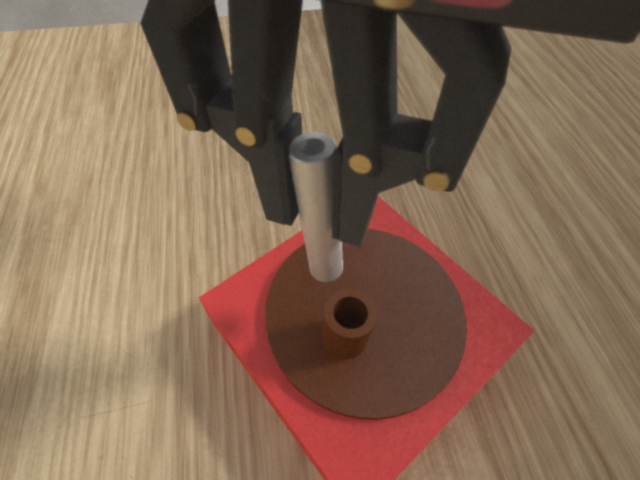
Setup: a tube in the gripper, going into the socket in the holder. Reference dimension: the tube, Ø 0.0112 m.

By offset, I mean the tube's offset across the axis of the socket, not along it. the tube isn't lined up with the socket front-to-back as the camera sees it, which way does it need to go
forward, toward the camera
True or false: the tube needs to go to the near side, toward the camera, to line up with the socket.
True
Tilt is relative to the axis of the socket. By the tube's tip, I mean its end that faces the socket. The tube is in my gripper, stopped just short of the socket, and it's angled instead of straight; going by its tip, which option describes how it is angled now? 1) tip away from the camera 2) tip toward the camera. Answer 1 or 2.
2
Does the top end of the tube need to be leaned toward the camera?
Yes
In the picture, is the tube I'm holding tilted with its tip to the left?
No
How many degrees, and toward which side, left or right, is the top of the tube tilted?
7 degrees, left
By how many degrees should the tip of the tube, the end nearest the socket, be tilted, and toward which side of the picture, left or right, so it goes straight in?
7° to the left
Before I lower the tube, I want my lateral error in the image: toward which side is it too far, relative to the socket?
The left.
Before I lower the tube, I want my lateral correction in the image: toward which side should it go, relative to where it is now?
The right.
